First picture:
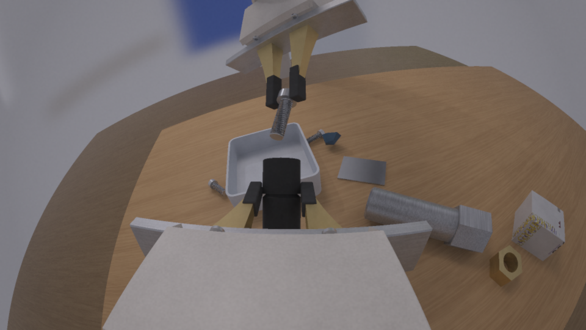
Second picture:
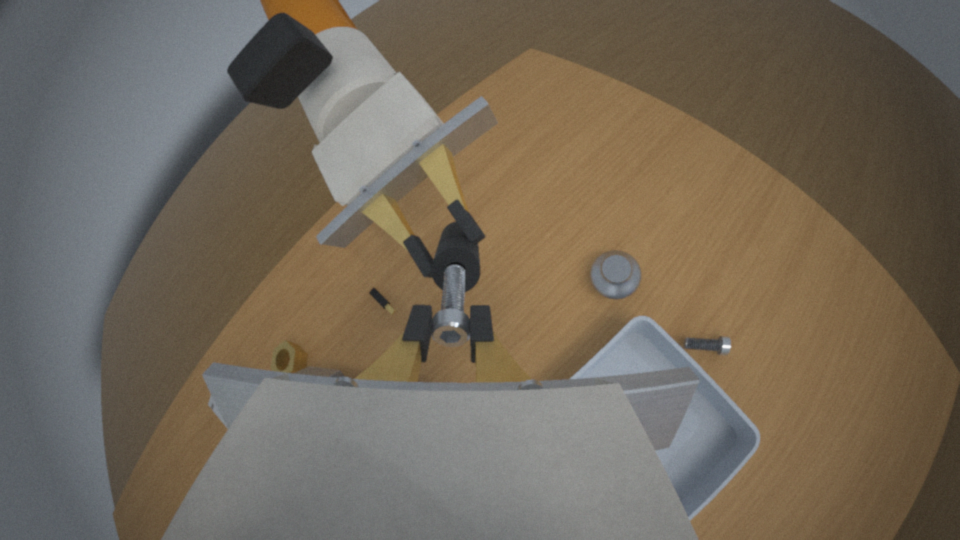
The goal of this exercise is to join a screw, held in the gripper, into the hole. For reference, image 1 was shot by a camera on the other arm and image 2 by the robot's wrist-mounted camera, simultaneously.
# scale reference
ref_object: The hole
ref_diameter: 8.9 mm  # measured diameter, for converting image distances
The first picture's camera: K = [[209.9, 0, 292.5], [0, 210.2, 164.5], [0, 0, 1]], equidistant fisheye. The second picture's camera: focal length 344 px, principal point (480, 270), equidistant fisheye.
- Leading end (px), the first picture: (276, 137)
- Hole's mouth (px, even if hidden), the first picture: (281, 160)
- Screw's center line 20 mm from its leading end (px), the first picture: (284, 108)
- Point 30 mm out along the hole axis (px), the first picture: (282, 109)
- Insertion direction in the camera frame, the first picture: [0.00, 0.99, -0.11]
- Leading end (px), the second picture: (455, 272)
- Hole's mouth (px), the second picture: (455, 271)
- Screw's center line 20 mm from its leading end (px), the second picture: (452, 310)
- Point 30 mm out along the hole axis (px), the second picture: (452, 304)
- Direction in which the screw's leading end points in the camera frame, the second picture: [-0.01, -0.64, 0.77]
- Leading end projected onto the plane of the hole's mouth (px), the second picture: (456, 261)
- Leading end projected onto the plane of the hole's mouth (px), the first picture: (275, 159)
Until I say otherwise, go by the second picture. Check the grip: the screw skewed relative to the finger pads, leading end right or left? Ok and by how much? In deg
1 deg right
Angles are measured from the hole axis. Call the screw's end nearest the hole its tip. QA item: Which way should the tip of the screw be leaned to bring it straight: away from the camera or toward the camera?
The tip should be leaned 19° away from the camera.
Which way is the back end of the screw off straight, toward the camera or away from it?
Away from the camera, by 19°.
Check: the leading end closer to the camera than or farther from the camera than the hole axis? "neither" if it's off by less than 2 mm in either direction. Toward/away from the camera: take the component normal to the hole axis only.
Closer
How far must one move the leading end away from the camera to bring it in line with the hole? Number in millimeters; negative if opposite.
4
